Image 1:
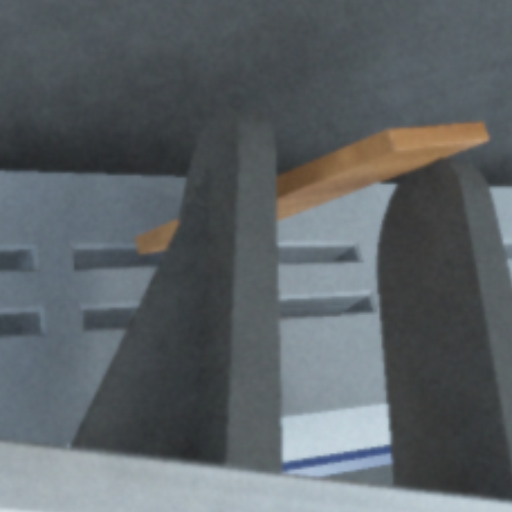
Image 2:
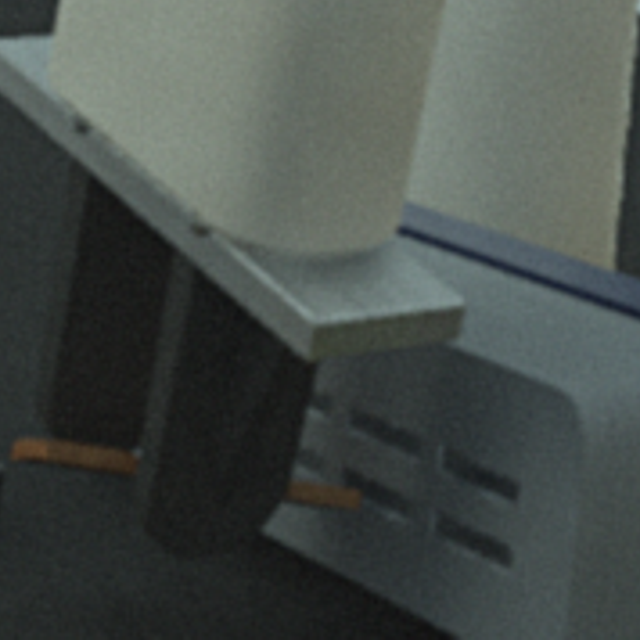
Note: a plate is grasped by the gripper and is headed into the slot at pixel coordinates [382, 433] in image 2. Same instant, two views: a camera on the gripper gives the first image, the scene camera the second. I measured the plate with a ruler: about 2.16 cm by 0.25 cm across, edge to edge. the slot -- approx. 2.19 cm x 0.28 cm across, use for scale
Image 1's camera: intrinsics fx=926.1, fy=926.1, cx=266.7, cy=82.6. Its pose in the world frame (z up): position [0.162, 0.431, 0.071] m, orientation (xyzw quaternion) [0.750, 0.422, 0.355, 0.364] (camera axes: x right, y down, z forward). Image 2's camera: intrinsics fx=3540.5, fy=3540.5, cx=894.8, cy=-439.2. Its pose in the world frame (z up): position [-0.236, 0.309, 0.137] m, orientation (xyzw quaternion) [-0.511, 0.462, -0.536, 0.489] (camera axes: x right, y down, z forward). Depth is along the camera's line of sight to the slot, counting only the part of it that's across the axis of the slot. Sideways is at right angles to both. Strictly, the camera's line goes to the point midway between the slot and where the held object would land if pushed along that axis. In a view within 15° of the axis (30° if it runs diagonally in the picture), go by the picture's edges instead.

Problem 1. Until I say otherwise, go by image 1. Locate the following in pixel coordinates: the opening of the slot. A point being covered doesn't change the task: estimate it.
(158, 314)

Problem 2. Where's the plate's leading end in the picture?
(191, 236)

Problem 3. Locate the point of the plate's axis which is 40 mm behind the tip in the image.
(405, 149)

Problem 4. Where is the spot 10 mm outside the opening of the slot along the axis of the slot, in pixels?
(189, 287)

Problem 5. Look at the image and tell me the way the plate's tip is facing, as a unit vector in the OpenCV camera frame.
[-0.70, 0.36, 0.61]

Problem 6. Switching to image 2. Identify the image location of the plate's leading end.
(339, 500)

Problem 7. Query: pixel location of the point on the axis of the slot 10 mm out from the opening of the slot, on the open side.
(319, 436)

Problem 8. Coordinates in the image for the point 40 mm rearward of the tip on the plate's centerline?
(67, 455)

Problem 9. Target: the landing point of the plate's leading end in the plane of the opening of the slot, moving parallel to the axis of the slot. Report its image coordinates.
(354, 499)

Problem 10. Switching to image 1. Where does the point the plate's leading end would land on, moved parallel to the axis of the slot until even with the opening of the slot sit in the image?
(184, 242)

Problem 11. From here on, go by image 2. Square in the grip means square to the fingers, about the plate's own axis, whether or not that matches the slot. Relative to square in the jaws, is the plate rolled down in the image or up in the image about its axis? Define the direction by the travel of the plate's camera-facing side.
up

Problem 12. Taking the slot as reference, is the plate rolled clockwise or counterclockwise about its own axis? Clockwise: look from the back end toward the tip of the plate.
counterclockwise

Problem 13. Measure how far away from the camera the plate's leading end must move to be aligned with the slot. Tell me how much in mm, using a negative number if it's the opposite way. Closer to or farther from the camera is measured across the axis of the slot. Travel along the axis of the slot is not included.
-8.8

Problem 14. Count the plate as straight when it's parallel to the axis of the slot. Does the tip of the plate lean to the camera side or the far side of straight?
It leans to the camera side, by 11.0°.

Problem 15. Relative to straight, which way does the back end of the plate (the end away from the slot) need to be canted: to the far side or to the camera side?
Camera side

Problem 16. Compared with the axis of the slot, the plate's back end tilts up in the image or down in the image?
up

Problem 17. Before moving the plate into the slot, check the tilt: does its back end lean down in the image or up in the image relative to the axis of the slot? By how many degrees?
up, 11.2°

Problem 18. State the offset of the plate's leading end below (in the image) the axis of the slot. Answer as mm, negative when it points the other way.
9.0

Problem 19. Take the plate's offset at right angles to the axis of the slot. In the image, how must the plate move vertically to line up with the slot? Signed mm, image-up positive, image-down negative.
+9.0 mm
